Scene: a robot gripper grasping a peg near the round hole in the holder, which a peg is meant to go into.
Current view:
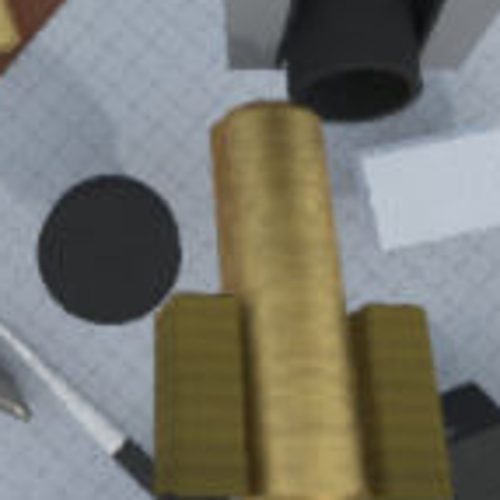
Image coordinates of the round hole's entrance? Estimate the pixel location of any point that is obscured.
[354, 95]
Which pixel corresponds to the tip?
[263, 117]
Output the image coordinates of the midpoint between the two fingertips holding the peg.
[286, 310]
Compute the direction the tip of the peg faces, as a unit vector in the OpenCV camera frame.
[-0.02, -0.90, 0.43]
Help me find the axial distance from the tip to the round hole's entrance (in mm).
4.3
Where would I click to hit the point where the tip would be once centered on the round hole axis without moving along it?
[358, 124]
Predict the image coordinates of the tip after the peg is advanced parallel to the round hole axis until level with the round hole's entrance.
[261, 88]
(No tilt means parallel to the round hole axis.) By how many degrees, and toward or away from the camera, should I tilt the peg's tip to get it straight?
2 degrees, away from the camera.
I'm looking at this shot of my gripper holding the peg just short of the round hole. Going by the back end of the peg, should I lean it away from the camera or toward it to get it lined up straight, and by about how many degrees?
Toward the camera, 2°
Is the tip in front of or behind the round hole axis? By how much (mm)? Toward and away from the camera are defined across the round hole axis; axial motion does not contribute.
4.8 mm in front
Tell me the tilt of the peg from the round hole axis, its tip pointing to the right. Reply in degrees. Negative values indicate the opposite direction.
-2
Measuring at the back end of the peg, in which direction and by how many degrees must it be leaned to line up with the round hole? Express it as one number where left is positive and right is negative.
+2°
